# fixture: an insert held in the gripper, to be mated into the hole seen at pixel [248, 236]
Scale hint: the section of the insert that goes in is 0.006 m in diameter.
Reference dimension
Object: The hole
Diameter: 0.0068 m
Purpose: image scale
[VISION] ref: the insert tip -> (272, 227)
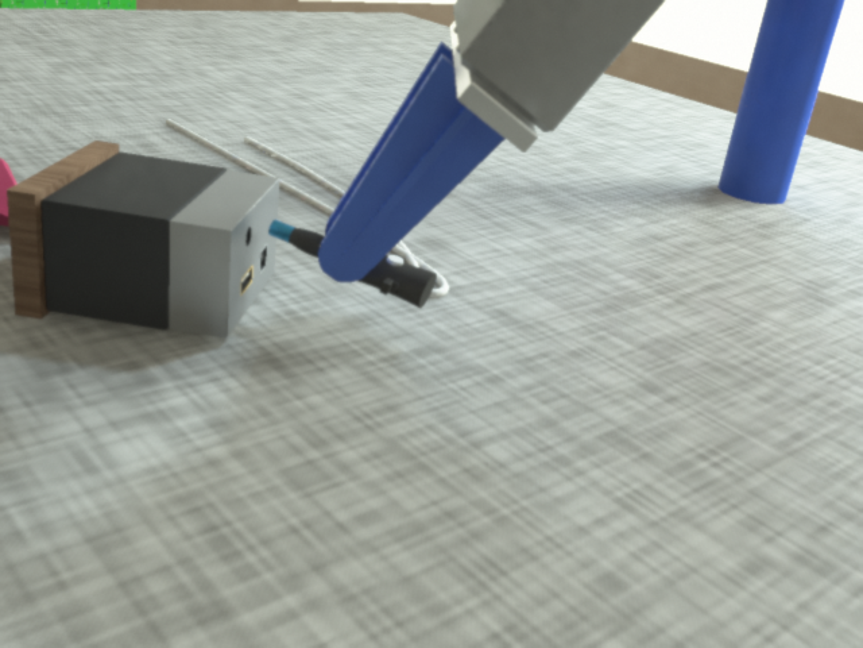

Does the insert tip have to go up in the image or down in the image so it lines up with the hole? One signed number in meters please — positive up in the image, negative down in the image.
-0.0044

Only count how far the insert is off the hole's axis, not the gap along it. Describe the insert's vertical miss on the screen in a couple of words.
Too far up

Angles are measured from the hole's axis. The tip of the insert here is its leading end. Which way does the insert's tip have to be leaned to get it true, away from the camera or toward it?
Toward

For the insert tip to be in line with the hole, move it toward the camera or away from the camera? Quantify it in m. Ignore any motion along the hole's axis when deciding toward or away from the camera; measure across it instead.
0.0108 m toward

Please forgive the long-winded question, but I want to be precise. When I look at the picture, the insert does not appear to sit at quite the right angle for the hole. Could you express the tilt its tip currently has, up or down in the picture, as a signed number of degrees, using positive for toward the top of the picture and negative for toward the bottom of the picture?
+13°

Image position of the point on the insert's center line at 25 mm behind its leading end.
(337, 253)

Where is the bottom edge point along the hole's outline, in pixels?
(247, 246)

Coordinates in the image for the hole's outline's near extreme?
(246, 236)

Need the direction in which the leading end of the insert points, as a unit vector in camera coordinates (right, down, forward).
[-0.91, -0.38, 0.15]

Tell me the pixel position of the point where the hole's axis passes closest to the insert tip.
(263, 238)

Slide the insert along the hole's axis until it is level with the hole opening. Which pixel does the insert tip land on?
(258, 224)

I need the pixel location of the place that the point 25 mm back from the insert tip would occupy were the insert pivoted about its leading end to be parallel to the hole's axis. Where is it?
(342, 238)

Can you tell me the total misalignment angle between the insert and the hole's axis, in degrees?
14
